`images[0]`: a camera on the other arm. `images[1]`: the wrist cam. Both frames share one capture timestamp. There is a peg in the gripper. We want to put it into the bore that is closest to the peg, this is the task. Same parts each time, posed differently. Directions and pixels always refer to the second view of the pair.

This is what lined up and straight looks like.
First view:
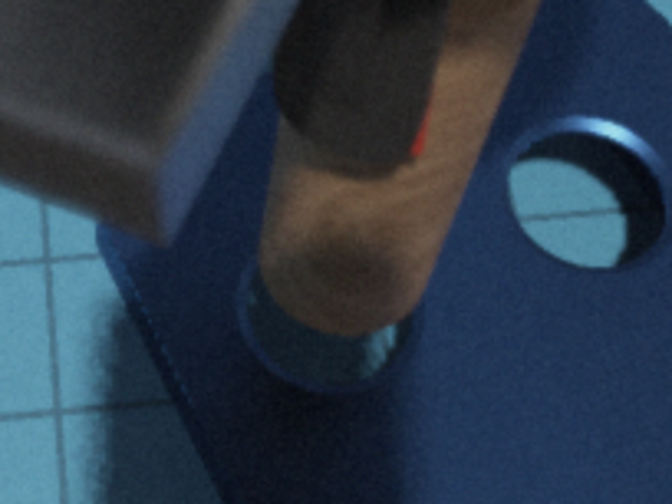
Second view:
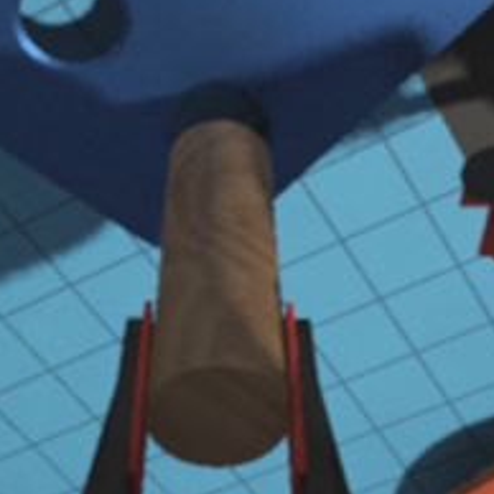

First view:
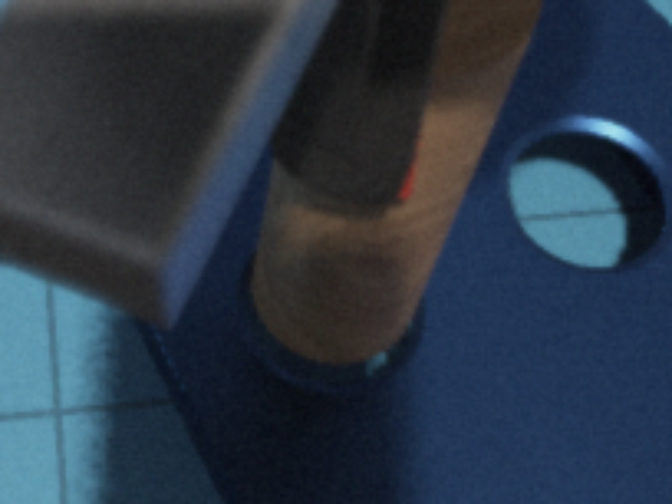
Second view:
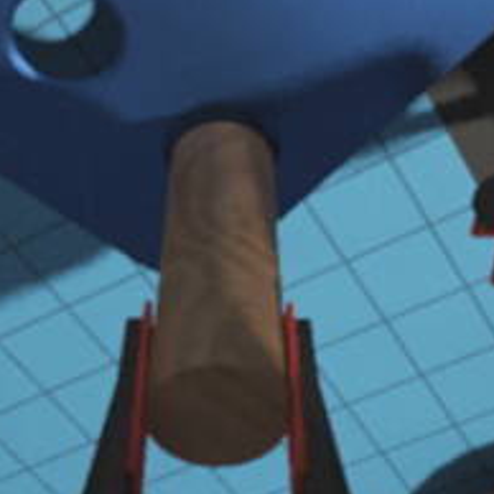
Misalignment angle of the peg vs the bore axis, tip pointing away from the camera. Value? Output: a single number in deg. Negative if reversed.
0
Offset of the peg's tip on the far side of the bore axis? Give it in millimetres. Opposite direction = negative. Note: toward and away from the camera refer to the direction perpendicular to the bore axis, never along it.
0.1
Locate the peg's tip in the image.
(222, 165)
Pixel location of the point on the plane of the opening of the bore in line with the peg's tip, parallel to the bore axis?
(222, 150)
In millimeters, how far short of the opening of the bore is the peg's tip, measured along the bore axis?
4.8 mm

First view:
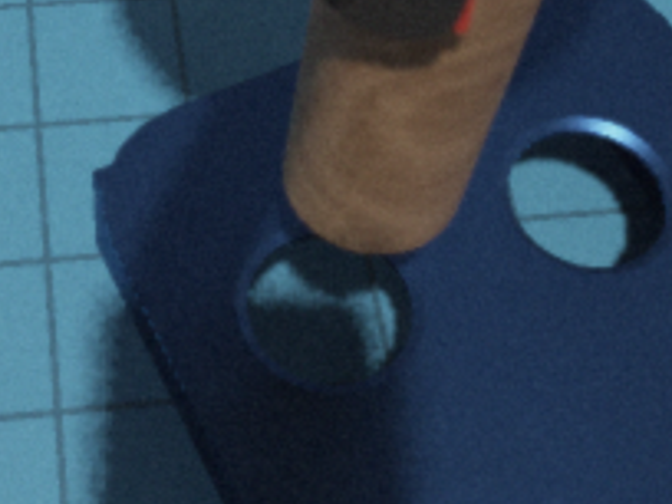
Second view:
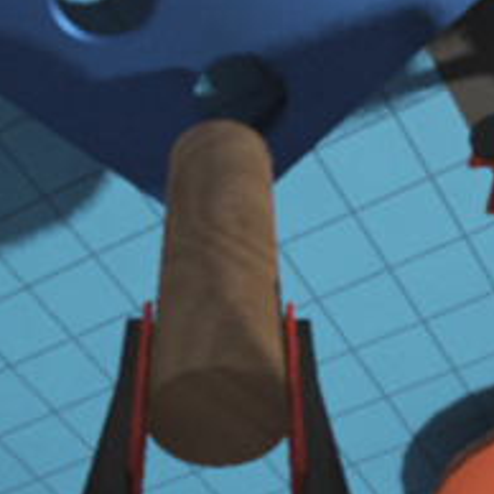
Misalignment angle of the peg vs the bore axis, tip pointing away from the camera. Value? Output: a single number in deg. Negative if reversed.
0
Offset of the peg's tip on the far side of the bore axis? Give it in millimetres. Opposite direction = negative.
-0.1
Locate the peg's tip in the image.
(220, 163)
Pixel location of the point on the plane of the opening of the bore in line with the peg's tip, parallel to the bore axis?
(221, 98)
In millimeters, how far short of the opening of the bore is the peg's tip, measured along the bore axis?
23.3 mm

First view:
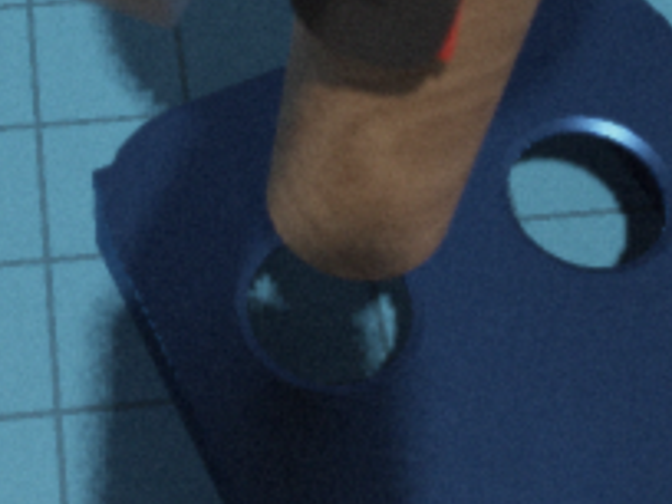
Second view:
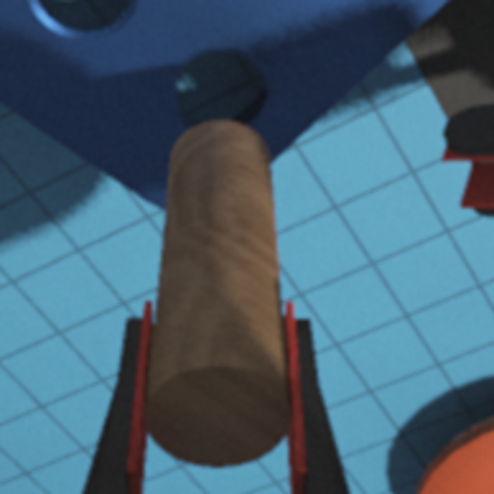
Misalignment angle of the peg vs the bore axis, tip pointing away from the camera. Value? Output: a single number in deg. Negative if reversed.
0
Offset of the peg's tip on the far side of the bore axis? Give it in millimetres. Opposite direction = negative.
0.1
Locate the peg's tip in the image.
(220, 163)
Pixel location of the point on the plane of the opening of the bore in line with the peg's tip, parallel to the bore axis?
(221, 94)
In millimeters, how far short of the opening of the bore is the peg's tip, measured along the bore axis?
25.0 mm

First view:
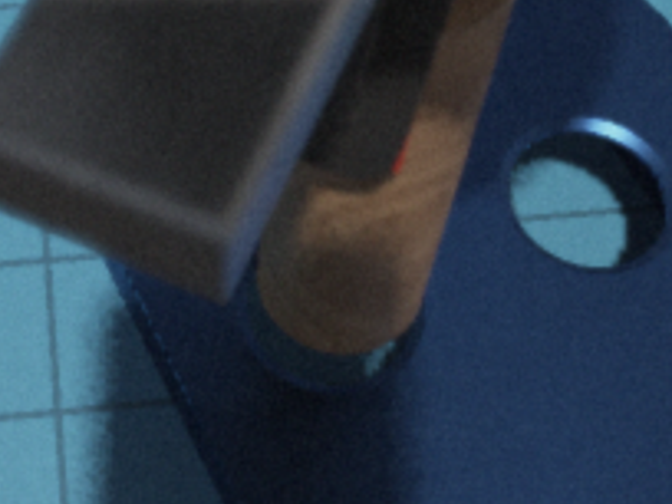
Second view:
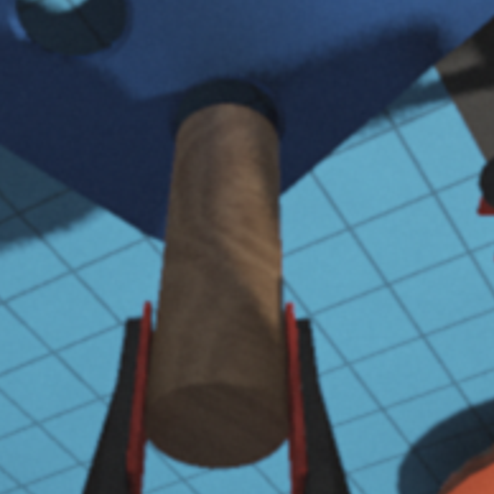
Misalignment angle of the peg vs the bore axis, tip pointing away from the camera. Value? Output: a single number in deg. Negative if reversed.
-2
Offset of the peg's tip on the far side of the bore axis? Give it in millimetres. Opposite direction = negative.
-0.2
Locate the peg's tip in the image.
(227, 145)
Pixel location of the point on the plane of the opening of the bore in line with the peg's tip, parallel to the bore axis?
(227, 122)
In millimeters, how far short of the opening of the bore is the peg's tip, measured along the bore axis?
7.0 mm

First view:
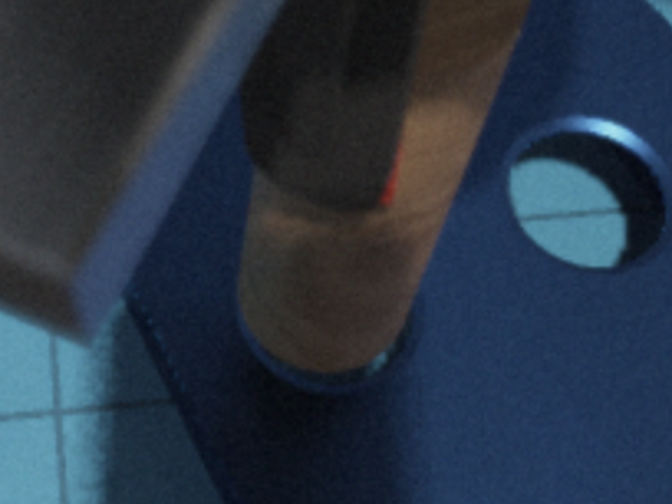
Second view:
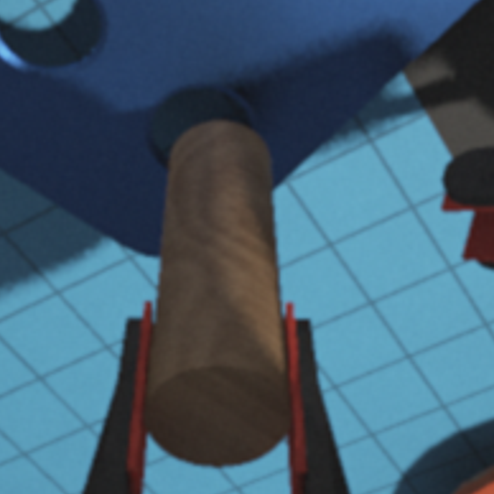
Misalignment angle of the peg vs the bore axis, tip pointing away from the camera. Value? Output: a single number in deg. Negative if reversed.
0
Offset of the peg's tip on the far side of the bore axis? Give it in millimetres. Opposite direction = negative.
0.6
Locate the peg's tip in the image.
(220, 164)
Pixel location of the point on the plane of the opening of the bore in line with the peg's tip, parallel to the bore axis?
(220, 135)
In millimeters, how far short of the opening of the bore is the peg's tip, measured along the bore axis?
9.4 mm
